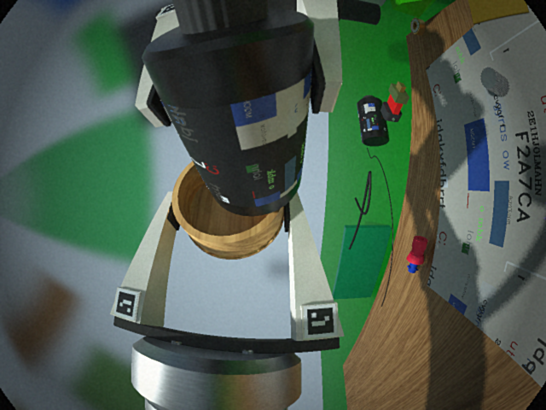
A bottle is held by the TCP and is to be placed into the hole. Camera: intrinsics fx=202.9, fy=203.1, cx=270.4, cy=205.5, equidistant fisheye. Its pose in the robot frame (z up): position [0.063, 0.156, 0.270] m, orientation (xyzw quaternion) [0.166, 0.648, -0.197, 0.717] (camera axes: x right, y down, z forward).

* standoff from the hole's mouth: 4.1 mm
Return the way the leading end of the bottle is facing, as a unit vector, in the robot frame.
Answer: [1.00, -0.05, 0.03]
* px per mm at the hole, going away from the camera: 1.3
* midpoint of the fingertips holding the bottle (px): (232, 103)
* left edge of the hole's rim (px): (177, 198)
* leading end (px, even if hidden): (254, 175)
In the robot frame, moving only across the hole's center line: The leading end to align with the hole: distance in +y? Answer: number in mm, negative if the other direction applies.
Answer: 6.3
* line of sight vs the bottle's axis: 37 degrees
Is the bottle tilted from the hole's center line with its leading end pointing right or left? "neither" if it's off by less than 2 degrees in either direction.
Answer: right
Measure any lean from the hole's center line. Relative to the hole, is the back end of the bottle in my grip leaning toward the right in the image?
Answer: No
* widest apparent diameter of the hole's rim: 103 px
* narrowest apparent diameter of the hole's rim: 83 px
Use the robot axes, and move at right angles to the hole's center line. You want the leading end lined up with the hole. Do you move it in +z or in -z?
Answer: +z
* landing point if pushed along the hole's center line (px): (255, 179)
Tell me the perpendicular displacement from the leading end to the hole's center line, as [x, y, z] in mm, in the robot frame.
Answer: [-1.4, 6.3, 17.1]
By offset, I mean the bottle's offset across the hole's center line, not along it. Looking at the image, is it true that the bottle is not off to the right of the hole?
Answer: No
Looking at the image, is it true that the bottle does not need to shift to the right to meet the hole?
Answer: Yes
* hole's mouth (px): (226, 186)
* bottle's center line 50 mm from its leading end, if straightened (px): (247, 102)
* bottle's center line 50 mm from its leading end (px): (240, 105)
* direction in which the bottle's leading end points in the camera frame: [0.06, 0.46, 0.89]
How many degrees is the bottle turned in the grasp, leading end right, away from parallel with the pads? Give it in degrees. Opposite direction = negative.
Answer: 0
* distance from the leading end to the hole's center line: 18.3 mm
